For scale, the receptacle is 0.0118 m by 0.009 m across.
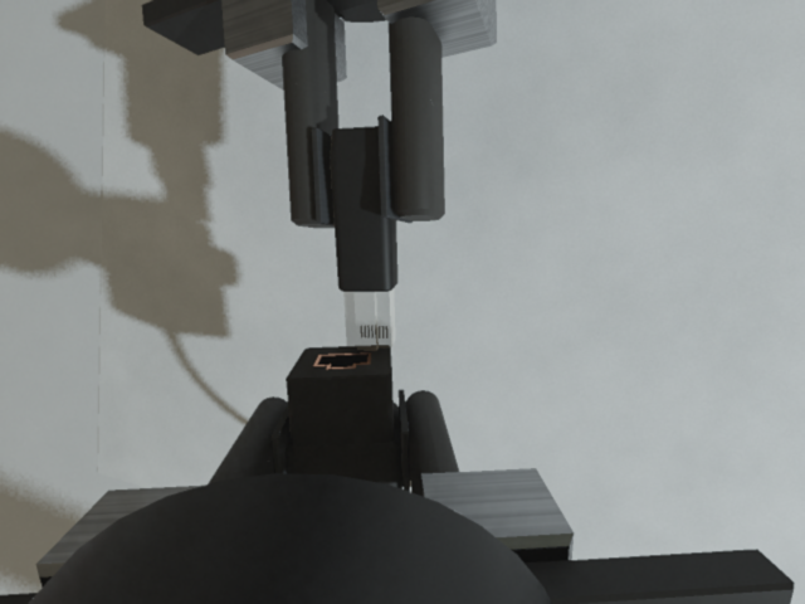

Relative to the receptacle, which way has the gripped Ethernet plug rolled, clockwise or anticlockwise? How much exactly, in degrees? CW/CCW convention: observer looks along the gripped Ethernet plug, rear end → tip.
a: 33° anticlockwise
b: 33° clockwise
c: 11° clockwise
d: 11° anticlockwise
c
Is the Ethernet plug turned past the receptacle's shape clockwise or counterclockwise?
clockwise
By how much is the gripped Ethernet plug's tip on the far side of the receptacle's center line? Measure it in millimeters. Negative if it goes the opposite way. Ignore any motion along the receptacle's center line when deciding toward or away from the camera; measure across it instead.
+7
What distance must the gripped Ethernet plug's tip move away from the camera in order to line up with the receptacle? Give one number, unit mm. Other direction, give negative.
-7
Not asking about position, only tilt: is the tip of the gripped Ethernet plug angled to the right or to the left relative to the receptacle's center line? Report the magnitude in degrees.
0°
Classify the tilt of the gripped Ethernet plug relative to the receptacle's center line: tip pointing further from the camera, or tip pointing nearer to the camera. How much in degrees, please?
Further, 2°
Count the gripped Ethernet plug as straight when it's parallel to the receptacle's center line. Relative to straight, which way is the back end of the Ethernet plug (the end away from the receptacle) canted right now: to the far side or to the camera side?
Camera side
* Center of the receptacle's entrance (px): [343, 359]
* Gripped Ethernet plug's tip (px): [371, 343]
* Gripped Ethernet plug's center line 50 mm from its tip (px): [362, 140]
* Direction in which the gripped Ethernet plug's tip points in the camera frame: [0.03, 0.97, 0.23]
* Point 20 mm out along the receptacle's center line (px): [339, 277]
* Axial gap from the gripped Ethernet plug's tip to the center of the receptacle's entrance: 1 mm
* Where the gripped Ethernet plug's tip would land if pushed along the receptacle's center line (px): [372, 348]
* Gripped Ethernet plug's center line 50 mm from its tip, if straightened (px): [363, 141]
